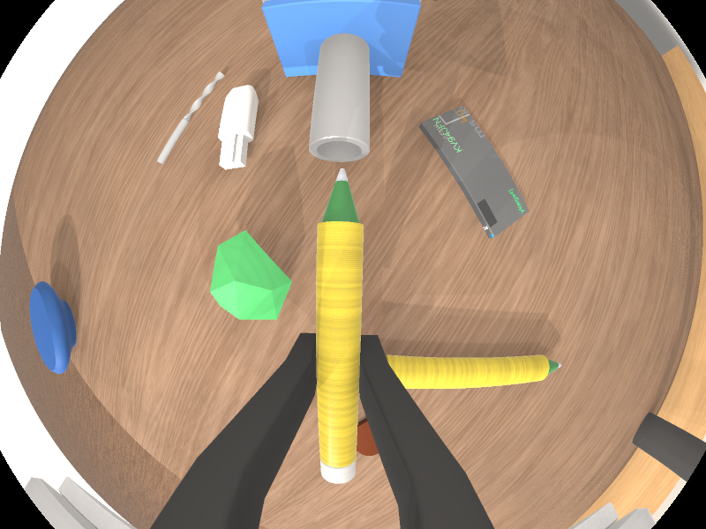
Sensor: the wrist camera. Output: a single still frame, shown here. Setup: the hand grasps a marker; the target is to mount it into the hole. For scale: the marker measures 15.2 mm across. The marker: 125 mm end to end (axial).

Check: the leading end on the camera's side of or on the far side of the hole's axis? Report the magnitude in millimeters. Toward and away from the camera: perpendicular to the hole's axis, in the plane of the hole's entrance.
camera's side, 5.2 mm
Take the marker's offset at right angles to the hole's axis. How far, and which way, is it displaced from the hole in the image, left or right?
1.4 mm right
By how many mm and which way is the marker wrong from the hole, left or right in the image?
1.4 mm right
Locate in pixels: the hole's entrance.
(339, 151)
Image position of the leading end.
(342, 169)
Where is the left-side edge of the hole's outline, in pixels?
(316, 150)
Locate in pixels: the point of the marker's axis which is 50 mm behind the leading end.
(338, 316)
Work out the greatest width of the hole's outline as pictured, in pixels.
45 px
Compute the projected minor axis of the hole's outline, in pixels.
19 px
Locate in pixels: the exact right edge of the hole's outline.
(361, 152)
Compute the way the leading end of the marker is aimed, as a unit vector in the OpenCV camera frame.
[0.02, -1.00, -0.01]
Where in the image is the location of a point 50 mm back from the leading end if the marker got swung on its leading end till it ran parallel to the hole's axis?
(338, 316)
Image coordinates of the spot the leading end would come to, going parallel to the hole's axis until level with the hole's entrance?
(343, 145)
